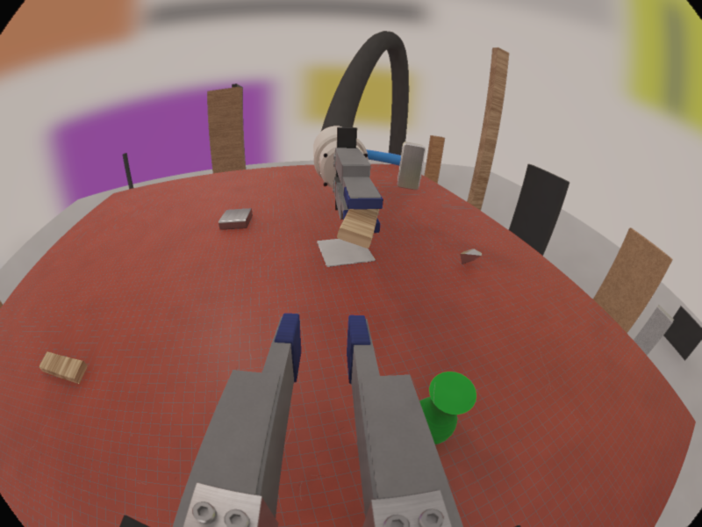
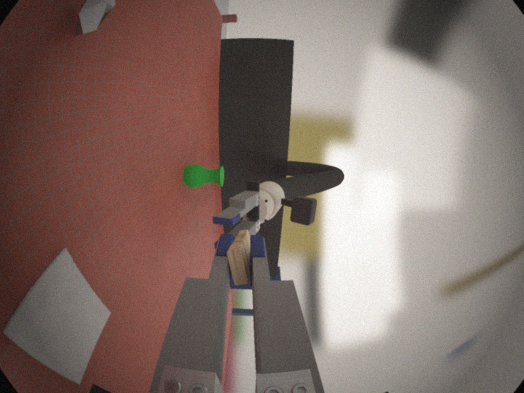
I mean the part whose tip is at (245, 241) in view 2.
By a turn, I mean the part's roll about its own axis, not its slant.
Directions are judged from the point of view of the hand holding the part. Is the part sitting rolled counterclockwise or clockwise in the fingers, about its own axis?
counterclockwise

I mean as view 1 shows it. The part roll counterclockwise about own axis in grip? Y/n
no

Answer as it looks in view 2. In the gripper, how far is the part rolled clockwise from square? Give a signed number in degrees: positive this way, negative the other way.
-12.8

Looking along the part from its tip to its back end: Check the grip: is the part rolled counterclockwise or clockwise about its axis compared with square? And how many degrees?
12.8° clockwise

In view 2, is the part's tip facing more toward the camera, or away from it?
away
